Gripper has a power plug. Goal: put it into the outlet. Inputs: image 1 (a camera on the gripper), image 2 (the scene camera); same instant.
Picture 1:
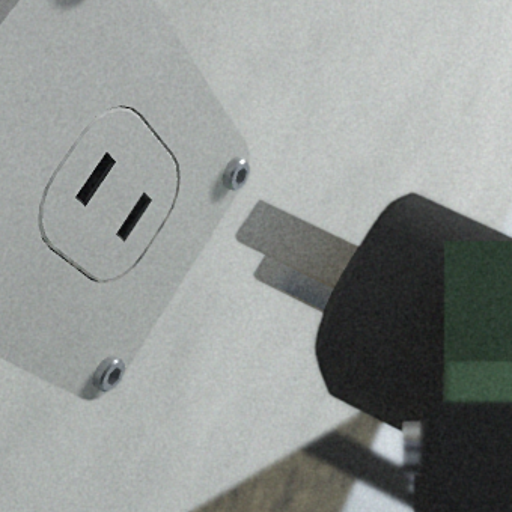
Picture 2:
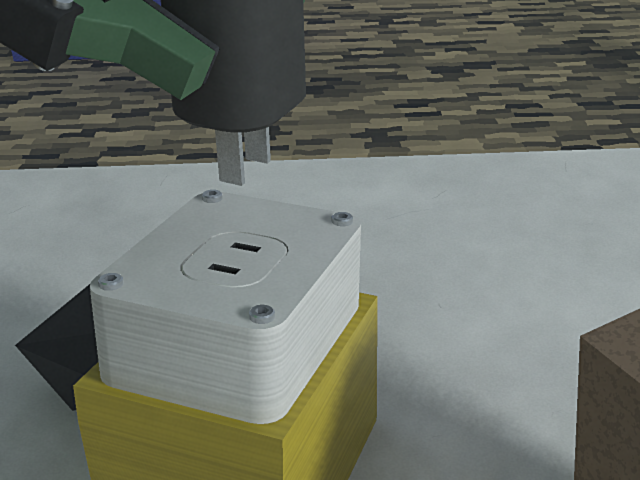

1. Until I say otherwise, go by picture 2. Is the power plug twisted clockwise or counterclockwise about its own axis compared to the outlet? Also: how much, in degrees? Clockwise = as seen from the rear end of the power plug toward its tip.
Clockwise, 5 degrees
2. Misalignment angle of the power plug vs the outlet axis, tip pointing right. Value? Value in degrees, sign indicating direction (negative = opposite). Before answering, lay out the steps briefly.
Tip at [245, 172]
30 mm back along its center line: [237, 55]
If it were straight, that would be at [241, 52]
The difference has a component of 4.7 px left
At about 4.37 px/mm, that's 4.7 / 4.37 = 1.1 mm
Its rear end leans asin(1.1 / 30) = 2° that way, so its tip points right
Answer: 2
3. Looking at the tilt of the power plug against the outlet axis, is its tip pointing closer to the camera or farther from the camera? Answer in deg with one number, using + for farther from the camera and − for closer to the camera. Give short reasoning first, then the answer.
Tip at [245, 172]
30 mm back along its center line: [237, 55]
If it were straight, that would be at [241, 52]
The difference has a component of 2.8 px closer to the camera
At about 1.22 px/mm, that's 2.8 / 1.22 = 2.3 mm
Its rear end leans asin(2.3 / 30) = 4° that way, so its tip points farther from the camera
Answer: 4
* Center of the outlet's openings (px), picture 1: [115, 198]
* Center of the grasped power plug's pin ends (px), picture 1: [255, 239]
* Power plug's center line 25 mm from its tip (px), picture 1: [413, 316]
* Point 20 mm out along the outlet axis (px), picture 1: [227, 251]
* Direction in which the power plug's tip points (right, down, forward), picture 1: [-0.89, -0.42, 0.18]
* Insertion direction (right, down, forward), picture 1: [-0.88, -0.39, 0.26]
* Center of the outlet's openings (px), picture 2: [235, 257]
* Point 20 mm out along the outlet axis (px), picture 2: [232, 186]
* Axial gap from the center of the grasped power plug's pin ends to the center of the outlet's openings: 23.6 mm
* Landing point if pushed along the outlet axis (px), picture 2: [248, 257]
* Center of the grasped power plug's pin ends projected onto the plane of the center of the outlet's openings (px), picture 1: [121, 178]
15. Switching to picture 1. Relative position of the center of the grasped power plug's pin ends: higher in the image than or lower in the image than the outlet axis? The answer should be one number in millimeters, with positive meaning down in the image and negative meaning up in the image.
-3.1
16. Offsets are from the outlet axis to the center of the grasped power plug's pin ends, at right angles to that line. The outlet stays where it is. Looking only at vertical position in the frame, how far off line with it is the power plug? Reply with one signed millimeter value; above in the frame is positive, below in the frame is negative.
+3.1 mm
